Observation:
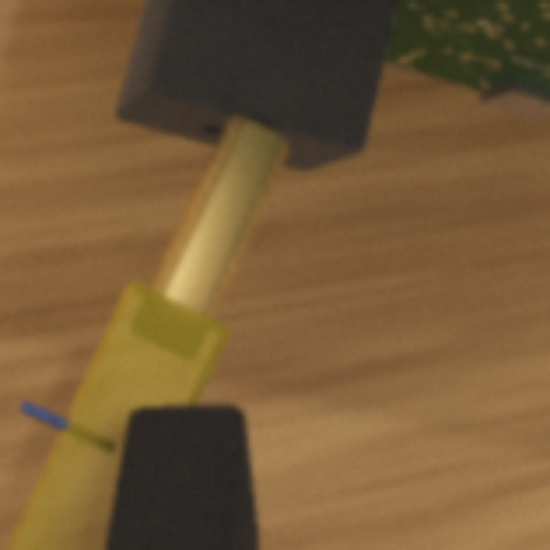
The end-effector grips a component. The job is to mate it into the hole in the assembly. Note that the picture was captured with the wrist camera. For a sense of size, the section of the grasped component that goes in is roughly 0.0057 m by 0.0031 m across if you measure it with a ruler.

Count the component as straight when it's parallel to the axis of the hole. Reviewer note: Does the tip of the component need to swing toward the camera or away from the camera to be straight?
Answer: The tip needs to swing 9.4° toward the camera.

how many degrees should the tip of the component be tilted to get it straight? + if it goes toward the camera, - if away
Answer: +9.4°

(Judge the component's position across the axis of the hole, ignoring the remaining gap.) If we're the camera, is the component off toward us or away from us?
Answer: toward us

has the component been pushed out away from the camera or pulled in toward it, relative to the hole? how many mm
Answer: pulled in toward the camera, 8.2 mm

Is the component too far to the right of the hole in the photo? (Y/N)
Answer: Y

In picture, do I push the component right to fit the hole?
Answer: No

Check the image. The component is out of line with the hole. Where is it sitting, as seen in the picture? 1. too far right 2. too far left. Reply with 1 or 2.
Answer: 1

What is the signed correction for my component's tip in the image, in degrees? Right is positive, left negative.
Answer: -10.4°

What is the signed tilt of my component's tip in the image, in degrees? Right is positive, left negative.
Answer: 10.4°
